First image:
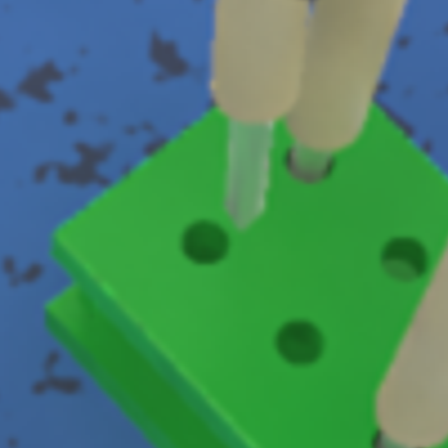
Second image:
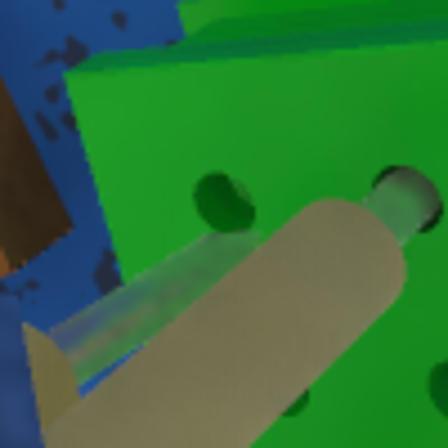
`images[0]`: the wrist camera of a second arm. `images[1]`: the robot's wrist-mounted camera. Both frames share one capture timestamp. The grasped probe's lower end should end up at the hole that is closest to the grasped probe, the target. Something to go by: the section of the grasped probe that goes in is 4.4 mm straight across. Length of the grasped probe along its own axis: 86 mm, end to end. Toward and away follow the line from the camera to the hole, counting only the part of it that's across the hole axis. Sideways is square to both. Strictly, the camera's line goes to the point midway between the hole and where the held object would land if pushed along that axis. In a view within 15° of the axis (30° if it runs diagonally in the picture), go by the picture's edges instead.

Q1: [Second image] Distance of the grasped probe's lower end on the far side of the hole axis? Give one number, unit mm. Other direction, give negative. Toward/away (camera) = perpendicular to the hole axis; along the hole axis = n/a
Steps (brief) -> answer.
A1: The second image: tip at (259, 233), hole at (224, 204)
The first image: tip at (241, 229), hole at (205, 242)
Let g be the gap along the axis, d the offset away from the second image's camera, and s the offset downward in the second image
s ≈ 3.6 mm
In the second image it looks -0.6 mm out along the axis: 0.6 g + 0.8 d - 0.01 s = -0.6
In the first image it looks 2.4 mm out along the axis: 0.44 g - 0.9 d - 0.08 s = 2.4
Solving: g = 1.8 mm, d = -2.1 mm
=> -2.1

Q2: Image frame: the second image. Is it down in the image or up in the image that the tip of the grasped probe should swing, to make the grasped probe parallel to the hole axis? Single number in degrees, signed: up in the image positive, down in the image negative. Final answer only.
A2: 4
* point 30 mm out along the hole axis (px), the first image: (234, 118)
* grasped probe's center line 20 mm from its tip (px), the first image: (249, 144)
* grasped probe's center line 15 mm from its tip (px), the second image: (161, 296)
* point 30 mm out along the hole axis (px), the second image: (35, 355)
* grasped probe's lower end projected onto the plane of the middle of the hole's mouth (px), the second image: (269, 225)
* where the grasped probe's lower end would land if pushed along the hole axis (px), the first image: (240, 235)

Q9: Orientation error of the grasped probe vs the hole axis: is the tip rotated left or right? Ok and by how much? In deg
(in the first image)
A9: 4 deg right
